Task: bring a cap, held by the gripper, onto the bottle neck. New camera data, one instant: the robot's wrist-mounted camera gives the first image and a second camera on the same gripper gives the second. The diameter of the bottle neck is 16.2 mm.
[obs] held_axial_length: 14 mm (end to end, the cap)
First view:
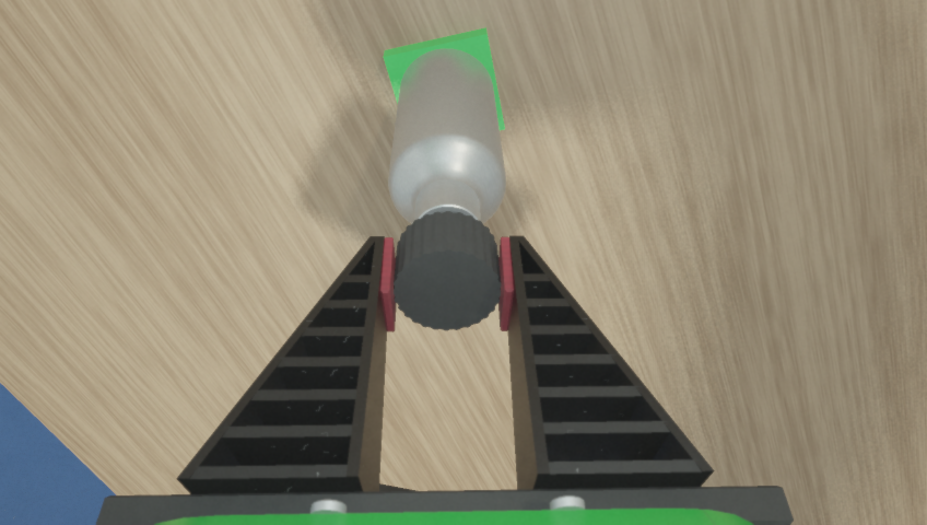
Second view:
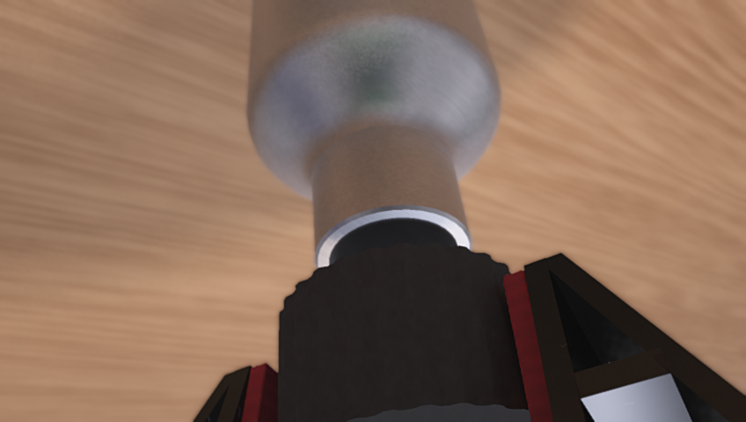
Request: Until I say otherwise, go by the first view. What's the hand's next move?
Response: It's lined up and straight, so guide it straight on.
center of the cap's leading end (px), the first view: (447, 252)
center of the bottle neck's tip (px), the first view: (447, 233)
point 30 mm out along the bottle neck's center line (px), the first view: (448, 322)
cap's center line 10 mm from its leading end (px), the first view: (447, 281)
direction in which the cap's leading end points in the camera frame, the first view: [-0.02, -0.64, 0.77]
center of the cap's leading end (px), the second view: (402, 316)
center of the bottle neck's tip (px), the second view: (393, 258)
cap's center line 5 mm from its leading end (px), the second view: (408, 364)
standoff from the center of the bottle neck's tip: 7.0 mm
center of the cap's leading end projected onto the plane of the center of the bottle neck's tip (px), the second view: (394, 257)
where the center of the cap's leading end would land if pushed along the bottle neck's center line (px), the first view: (447, 234)
